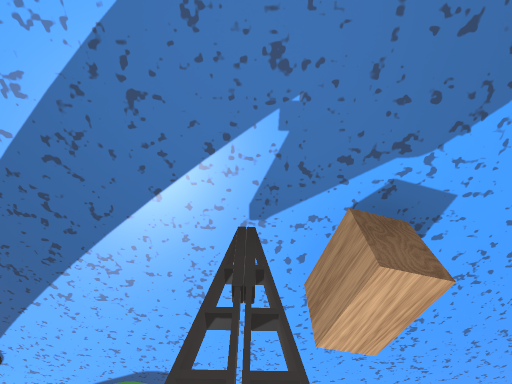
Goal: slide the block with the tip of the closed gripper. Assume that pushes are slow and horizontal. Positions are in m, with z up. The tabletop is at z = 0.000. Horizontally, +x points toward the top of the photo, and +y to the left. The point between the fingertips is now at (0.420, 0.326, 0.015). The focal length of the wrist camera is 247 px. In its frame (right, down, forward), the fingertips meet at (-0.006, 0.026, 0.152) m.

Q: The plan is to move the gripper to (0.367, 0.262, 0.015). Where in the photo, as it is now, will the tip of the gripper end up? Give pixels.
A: (335, 290)

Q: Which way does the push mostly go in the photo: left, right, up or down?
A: right

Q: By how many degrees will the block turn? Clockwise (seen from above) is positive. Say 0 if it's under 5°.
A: -34
